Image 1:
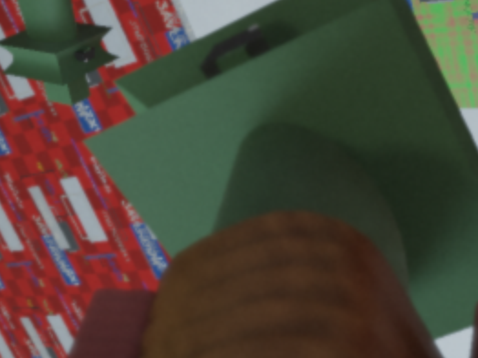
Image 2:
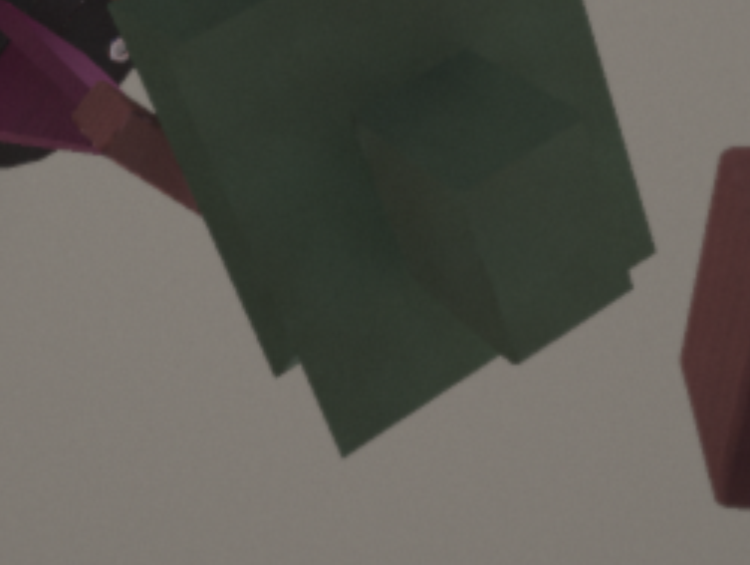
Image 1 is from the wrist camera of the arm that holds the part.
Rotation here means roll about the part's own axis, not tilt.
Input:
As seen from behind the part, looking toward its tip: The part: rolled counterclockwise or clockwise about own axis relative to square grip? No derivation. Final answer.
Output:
counterclockwise
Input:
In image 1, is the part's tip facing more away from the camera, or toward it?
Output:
away
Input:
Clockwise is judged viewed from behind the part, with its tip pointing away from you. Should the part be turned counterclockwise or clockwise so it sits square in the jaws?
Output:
clockwise
